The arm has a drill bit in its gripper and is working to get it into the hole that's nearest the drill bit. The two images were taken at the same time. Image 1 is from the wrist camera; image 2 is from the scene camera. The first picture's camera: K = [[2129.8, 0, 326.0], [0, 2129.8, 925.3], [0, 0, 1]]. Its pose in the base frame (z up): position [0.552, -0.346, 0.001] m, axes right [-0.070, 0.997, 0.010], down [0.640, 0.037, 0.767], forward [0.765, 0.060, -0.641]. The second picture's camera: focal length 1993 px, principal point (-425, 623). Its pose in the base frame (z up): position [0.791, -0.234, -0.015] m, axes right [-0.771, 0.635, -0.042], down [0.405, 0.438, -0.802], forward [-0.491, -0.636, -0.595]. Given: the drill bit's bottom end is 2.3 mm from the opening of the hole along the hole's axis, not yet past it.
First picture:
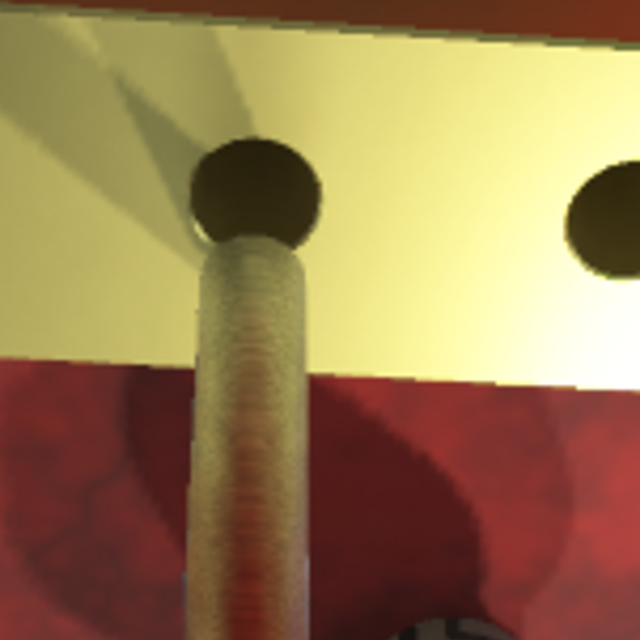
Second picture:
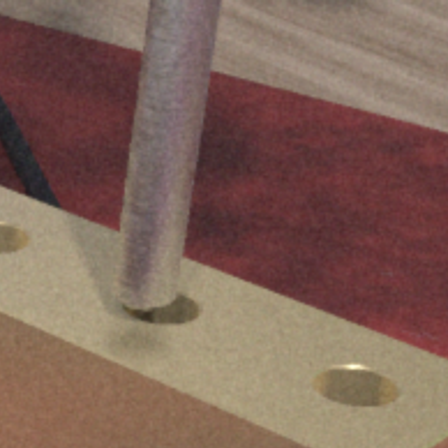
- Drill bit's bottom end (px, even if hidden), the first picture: (253, 275)
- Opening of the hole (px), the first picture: (254, 200)
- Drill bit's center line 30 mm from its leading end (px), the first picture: (246, 599)
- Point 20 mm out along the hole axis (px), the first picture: (250, 398)
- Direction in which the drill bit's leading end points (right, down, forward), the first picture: [-0.01, -0.77, 0.64]
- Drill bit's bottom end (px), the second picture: (143, 298)
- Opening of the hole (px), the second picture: (162, 305)
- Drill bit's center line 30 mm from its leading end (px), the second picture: (182, 18)
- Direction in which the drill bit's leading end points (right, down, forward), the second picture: [0.04, 0.80, 0.60]
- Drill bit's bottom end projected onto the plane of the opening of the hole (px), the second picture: (140, 318)
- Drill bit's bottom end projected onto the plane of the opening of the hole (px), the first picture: (253, 254)
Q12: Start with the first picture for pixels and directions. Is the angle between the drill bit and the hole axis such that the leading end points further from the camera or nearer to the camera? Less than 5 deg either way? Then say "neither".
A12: neither
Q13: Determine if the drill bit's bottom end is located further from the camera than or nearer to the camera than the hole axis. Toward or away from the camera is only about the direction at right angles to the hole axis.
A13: Further
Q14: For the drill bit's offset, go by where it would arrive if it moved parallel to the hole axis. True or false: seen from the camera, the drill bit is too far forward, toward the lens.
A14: False
